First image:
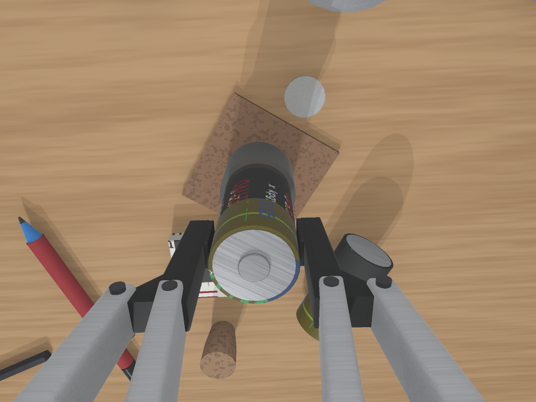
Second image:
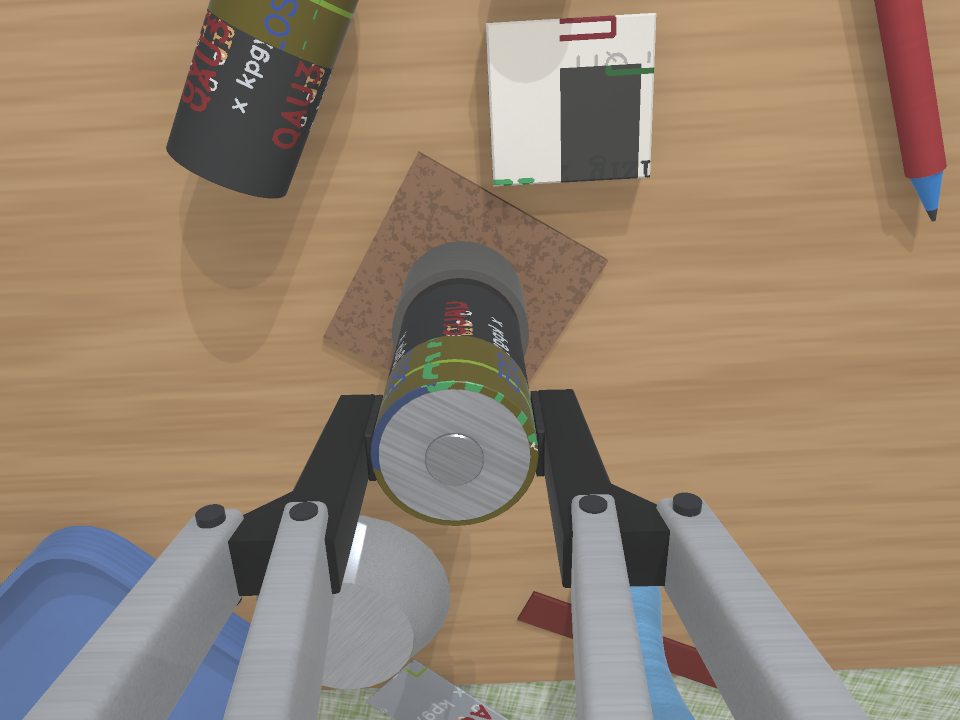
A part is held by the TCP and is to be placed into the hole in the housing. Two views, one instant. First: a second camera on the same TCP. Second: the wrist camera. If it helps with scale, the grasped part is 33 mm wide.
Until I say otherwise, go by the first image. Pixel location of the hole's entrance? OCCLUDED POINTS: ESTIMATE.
(257, 194)
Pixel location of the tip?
(257, 198)
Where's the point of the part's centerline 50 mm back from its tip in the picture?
(254, 250)
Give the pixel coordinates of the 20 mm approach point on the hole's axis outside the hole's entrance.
(257, 211)
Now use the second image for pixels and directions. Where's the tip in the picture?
(460, 341)
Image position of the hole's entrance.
(460, 335)
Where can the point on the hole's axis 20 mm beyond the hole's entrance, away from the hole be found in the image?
(459, 364)
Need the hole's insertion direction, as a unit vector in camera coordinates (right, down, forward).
[0.00, -0.40, 0.92]
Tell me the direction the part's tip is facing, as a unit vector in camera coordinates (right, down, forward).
[-0.01, -0.40, 0.92]
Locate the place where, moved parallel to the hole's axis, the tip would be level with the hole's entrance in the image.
(460, 335)
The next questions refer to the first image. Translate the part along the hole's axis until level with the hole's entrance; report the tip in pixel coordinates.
(257, 195)
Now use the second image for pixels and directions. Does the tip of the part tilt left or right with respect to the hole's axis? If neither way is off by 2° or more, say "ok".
ok
